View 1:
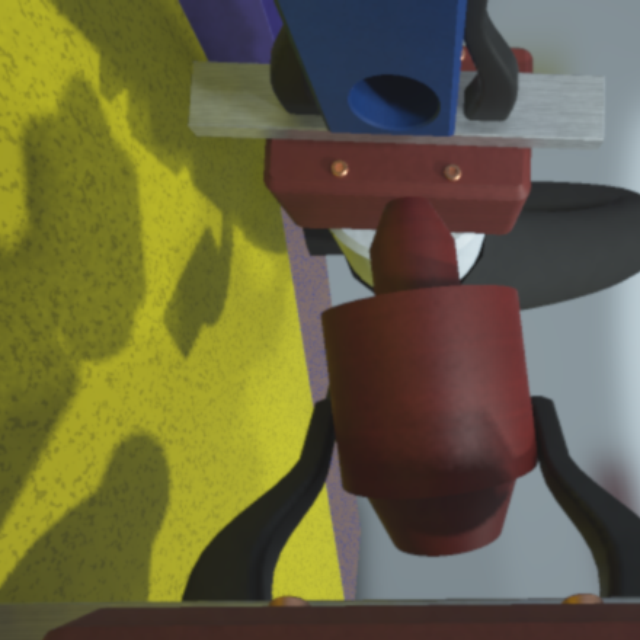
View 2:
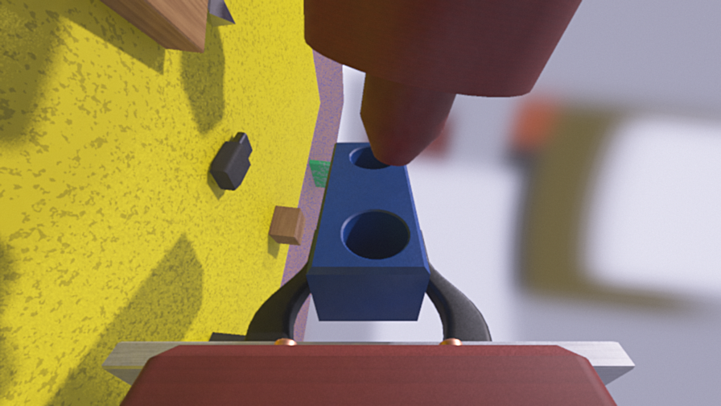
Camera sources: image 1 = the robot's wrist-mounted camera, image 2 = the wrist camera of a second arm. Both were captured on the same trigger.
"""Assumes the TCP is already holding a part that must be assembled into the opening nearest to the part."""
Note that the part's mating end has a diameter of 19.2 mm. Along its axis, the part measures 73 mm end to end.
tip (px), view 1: [407, 205]
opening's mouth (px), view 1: [394, 105]
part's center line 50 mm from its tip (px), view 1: [434, 430]
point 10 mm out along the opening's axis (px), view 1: [393, 148]
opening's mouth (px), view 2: [375, 231]
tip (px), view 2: [392, 155]
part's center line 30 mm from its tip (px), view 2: [430, 5]
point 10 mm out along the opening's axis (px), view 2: [376, 207]
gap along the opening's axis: 24 mm
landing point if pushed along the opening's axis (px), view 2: [387, 223]
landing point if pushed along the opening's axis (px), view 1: [411, 96]
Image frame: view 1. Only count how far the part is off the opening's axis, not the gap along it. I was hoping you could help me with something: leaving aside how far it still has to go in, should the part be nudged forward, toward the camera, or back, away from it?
back
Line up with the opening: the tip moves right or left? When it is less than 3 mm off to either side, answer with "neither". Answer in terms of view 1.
left
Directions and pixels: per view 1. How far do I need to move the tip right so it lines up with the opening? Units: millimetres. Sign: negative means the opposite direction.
-4
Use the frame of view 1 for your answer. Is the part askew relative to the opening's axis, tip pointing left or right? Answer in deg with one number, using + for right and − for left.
-9.1
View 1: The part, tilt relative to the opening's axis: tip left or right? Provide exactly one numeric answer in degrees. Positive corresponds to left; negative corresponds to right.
9.1
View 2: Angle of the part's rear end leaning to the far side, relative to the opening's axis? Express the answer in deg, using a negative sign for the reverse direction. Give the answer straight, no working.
-0.9
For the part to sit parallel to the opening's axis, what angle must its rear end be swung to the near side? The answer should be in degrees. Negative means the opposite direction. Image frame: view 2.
-0.9
